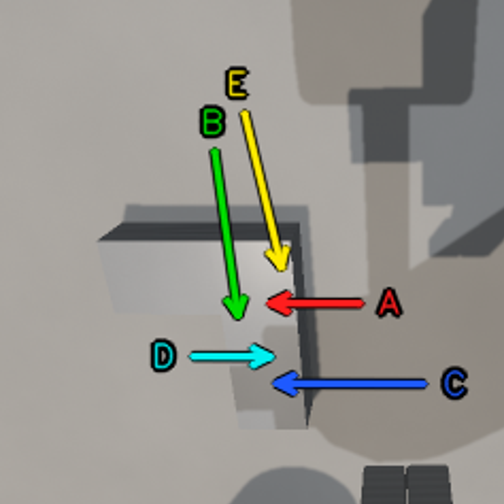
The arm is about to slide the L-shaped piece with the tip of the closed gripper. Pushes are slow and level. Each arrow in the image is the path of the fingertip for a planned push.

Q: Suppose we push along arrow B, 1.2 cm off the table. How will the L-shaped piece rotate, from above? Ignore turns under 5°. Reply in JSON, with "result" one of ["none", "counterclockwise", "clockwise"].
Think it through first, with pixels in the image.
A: The push goes from [214, 151] to [237, 315].
In the image, it goes mostly down.
The center of mass is at [237, 310].
The push's line passes through the center of mass.
Pushing down, through the center of mass, slides it with almost no turn.
Answer: {"result": "none"}
